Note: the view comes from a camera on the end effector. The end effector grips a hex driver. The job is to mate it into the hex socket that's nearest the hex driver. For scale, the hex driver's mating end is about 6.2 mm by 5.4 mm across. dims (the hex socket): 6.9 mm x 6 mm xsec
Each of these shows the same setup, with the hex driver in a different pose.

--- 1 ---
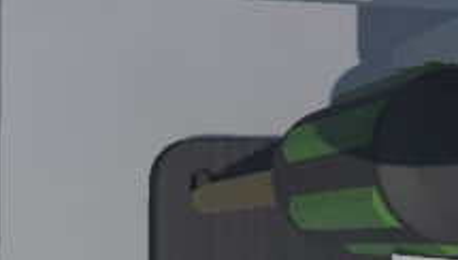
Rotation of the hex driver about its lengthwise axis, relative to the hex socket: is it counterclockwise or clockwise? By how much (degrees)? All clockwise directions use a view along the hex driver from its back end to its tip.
clockwise, 2.2°
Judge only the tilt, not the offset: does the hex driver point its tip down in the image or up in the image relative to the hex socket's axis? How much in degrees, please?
down, 3.9°
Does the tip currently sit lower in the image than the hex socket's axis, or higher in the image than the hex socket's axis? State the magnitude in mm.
lower, 3.1 mm
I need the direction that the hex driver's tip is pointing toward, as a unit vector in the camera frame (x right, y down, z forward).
[-0.29, 0.07, 0.96]
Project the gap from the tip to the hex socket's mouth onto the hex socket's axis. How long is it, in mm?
Unclear when looking along the axis: probably 18 to 45 mm. A look from the side would settle it.

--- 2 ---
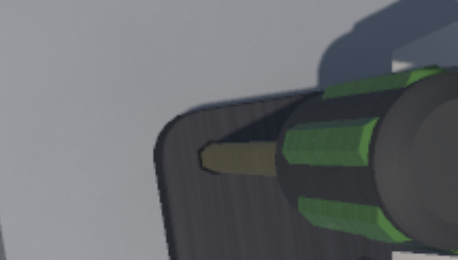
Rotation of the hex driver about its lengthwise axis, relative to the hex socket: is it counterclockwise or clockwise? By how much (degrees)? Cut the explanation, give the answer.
0.0°
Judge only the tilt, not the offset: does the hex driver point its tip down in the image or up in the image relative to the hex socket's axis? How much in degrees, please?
up, 0.6°
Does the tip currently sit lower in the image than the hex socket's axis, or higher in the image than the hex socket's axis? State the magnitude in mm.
lower, 0.1 mm
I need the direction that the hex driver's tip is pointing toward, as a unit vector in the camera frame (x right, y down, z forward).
[-0.27, -0.01, 0.96]
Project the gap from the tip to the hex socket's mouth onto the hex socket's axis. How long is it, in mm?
Unclear when looking along the axis: probably 0 to 22 mm. A look from the side would settle it.

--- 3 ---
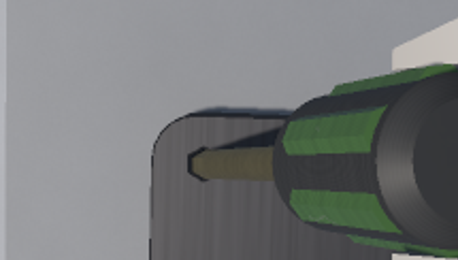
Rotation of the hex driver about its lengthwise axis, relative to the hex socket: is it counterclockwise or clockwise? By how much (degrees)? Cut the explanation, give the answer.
counterclockwise, 1.1°
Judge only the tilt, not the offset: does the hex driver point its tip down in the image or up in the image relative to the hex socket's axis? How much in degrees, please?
down, 6.7°
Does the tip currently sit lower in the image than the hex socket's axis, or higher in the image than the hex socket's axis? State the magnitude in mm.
0.0 mm
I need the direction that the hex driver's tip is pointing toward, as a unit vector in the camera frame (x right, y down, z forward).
[-0.28, 0.00, 0.96]
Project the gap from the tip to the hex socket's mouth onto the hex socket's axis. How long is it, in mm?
Unclear when looking along the axis: probably 0 to 23 mm. A look from the side would settle it.
